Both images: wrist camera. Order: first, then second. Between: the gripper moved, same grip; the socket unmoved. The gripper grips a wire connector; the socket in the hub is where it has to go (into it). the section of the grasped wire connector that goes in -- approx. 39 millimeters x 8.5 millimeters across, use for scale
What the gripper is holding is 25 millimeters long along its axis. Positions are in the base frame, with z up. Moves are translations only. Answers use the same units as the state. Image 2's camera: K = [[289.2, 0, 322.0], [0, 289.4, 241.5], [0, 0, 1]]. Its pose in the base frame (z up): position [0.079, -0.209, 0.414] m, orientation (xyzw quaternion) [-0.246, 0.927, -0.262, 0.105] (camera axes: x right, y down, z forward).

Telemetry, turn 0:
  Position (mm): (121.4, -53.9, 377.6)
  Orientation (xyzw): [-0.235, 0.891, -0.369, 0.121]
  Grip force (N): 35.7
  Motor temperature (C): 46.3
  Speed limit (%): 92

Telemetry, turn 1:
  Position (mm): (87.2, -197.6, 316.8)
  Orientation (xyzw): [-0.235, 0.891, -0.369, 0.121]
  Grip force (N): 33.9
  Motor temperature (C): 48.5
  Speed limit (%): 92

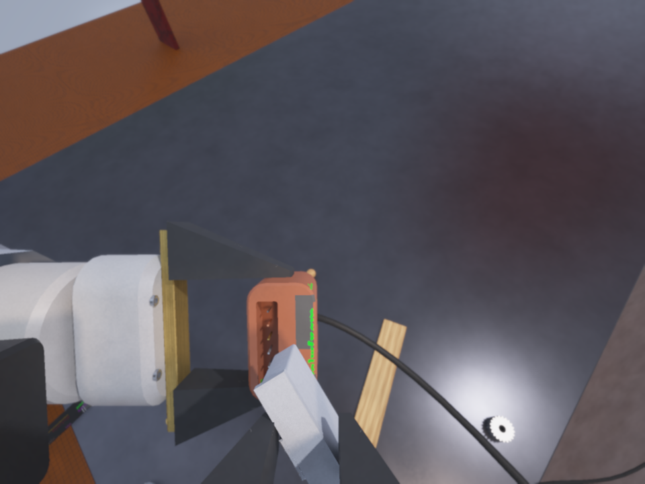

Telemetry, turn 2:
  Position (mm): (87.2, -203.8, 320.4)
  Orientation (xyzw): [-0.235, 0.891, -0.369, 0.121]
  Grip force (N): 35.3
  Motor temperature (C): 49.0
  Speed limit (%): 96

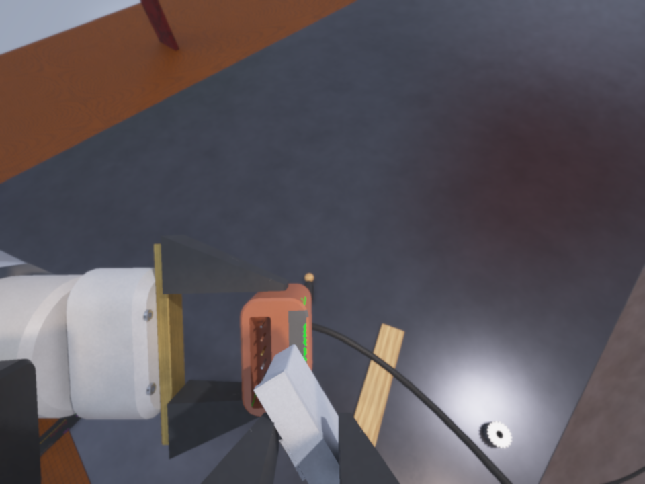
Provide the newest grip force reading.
35.3 N

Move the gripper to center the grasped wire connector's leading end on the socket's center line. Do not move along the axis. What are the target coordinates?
(107.2, -193.0, 322.7)

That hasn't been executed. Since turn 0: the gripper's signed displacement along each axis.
(-34.2, -149.9, -57.2)
